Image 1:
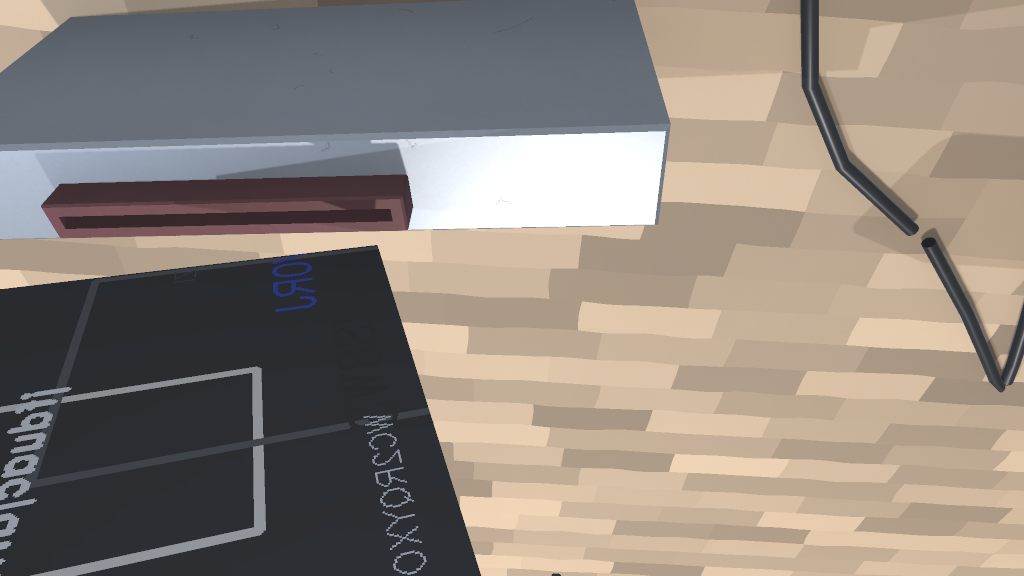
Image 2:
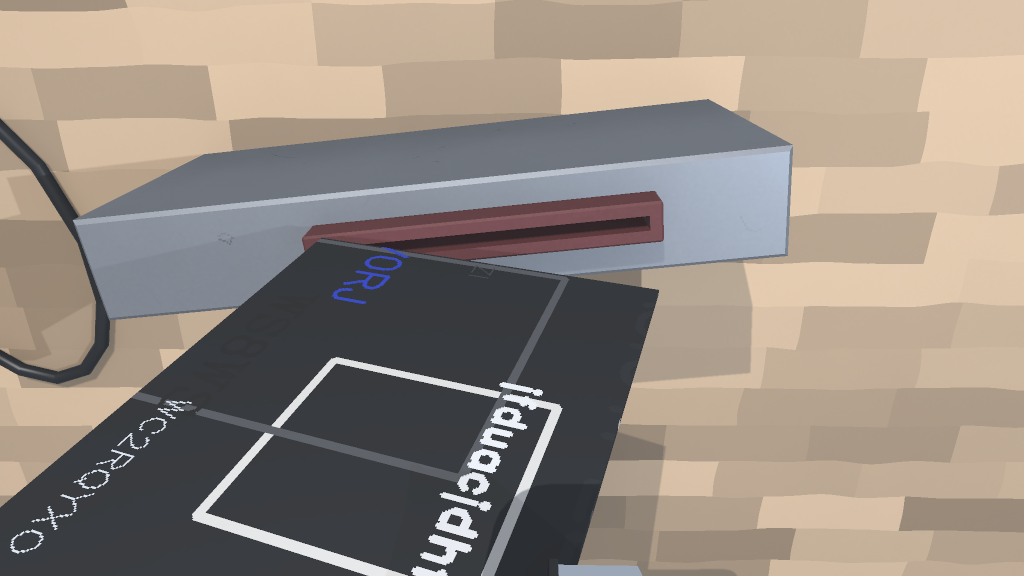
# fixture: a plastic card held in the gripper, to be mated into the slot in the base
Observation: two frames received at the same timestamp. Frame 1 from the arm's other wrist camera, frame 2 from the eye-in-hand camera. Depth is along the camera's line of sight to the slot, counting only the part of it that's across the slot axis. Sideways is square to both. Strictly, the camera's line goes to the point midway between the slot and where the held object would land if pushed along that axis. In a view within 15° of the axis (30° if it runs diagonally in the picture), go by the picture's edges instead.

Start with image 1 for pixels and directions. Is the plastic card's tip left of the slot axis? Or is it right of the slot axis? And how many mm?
0 mm

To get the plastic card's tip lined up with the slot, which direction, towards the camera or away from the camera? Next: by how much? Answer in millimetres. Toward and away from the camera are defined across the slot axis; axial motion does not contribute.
0 mm

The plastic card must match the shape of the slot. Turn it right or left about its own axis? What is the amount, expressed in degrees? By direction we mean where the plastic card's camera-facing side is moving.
6° left

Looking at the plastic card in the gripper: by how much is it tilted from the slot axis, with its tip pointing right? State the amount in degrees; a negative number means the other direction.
-10

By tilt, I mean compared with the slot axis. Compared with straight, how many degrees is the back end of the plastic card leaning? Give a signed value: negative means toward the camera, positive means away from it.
-18°

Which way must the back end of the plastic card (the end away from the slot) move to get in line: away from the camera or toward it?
Away from the camera
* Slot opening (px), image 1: [224, 219]
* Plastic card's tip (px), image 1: [199, 267]
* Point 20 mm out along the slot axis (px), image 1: [178, 303]
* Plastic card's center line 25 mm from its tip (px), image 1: [188, 370]
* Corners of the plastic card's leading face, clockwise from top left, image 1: [5, 287], [368, 245], [369, 250], [7, 293]
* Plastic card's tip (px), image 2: [477, 263]
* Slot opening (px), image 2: [481, 239]
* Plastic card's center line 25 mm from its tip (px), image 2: [402, 363]
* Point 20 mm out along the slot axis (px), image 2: [474, 286]
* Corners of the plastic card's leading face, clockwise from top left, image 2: [329, 238], [649, 287], [648, 292], [330, 243]
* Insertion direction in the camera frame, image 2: [0.02, -0.38, 0.92]
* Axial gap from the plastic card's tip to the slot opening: 12 mm
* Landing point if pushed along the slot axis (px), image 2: [481, 238]
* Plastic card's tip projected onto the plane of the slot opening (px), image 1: [225, 220]

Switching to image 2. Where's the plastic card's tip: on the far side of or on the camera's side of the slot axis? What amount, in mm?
0 mm
